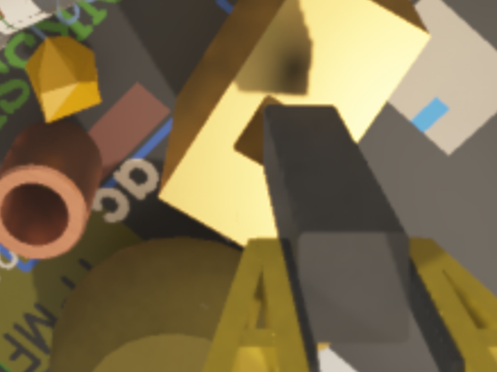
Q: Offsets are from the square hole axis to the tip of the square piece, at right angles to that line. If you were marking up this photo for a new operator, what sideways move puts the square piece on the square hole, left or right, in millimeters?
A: Left, 4 mm
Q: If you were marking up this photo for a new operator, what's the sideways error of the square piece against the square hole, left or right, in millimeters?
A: Right, 4 mm
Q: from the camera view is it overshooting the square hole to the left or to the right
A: to the right
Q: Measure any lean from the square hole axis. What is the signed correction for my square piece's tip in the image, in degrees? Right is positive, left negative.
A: 5°
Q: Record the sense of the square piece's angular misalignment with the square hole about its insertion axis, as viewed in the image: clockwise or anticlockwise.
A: anticlockwise
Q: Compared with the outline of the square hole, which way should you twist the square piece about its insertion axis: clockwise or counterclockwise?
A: Twist it clockwise.
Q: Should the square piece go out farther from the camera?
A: Yes
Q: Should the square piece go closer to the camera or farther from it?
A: Farther
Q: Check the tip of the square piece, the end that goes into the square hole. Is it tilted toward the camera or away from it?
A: Away from it
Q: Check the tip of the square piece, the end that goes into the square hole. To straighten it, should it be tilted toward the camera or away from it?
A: Toward the camera
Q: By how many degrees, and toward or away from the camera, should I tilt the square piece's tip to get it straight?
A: 10 degrees, toward the camera.
